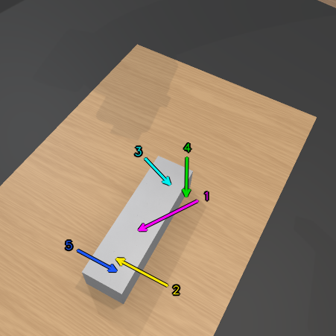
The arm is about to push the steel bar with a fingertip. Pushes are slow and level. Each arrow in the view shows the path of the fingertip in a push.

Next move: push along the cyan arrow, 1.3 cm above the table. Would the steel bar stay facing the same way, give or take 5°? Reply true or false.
false
